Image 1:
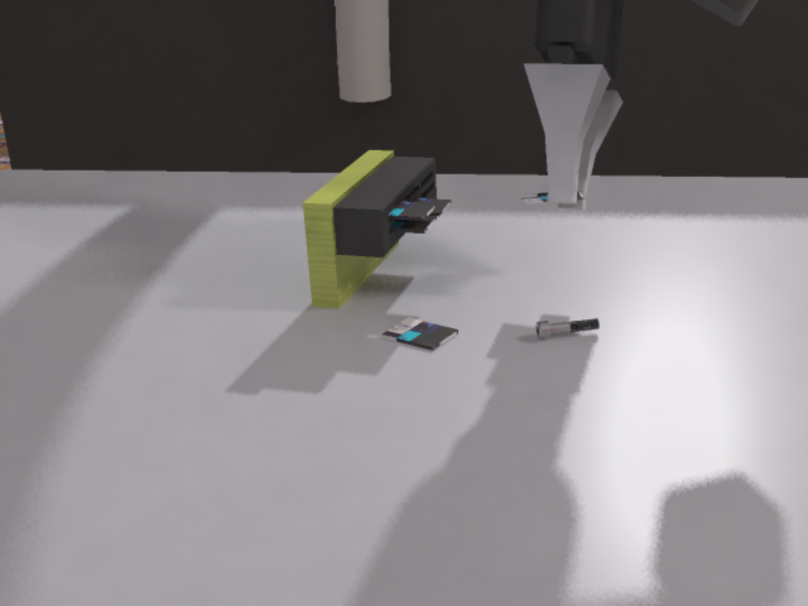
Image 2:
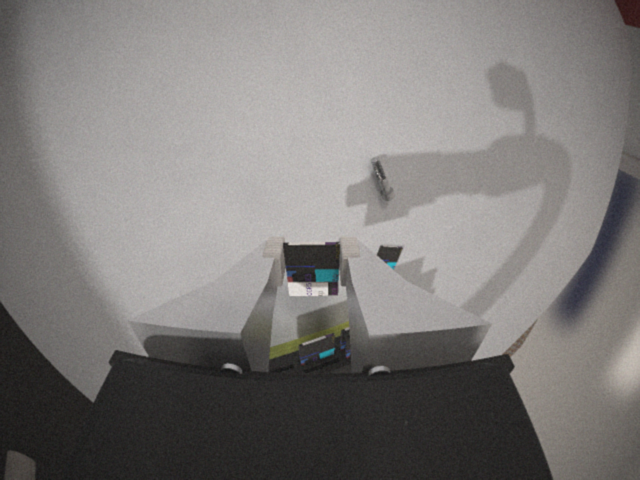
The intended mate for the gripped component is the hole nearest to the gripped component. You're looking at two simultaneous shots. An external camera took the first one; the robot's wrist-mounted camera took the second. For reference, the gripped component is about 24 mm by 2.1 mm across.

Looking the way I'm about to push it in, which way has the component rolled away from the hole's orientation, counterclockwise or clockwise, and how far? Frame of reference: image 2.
Clockwise, 25°.
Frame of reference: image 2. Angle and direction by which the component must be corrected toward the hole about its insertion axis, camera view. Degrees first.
25° counterclockwise
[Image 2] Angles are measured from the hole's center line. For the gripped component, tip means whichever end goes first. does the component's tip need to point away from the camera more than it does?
no
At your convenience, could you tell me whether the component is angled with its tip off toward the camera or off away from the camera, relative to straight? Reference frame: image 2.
Away
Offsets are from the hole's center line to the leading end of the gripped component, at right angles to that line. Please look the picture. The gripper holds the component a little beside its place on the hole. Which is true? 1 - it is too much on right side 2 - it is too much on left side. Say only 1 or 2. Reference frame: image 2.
2
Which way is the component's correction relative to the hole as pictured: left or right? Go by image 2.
Right
